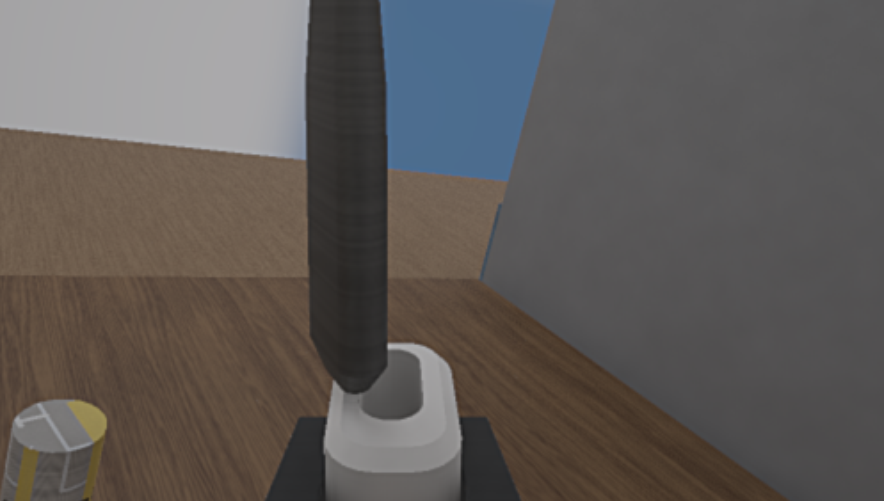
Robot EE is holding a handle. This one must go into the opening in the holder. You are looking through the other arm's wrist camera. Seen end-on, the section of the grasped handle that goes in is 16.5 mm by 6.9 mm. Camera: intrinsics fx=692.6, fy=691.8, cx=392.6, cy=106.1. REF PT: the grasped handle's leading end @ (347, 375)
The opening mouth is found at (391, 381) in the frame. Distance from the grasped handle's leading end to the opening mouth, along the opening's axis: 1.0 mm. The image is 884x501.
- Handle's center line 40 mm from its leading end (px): (344, 86)
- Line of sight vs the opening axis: 60 degrees
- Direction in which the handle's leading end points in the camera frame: [0.00, 0.99, 0.14]
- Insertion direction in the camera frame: [0.00, 0.99, 0.15]
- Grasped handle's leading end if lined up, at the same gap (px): (391, 374)
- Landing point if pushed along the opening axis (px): (347, 382)

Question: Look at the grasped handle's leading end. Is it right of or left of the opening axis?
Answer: Left

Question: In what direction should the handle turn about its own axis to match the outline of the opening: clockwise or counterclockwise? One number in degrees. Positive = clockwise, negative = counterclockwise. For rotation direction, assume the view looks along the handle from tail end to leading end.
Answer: 27

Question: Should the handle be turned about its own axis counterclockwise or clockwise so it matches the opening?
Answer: Clockwise

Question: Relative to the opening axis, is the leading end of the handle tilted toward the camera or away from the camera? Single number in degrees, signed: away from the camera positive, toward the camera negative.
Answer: 0

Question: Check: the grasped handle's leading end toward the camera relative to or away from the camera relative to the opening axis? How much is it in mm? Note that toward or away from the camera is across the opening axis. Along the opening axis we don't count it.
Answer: Toward, 0.1 mm
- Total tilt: 0 degrees
